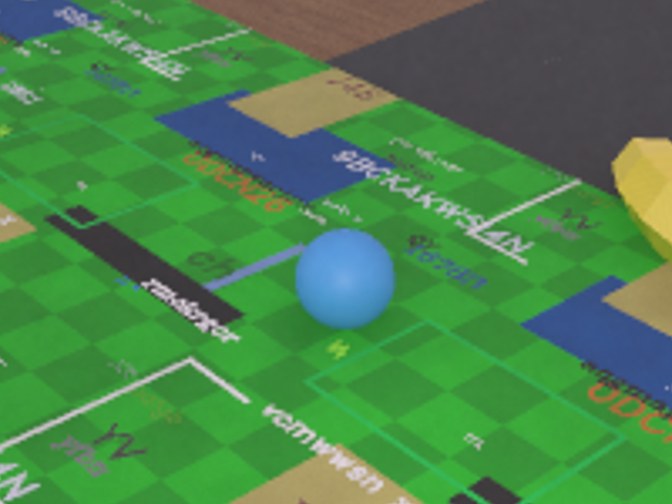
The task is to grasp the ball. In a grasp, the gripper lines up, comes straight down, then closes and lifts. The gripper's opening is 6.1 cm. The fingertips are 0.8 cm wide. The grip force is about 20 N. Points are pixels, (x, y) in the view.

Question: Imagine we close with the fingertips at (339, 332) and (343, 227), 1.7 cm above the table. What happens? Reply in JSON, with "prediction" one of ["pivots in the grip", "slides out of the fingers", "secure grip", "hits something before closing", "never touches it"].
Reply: {"prediction": "secure grip"}
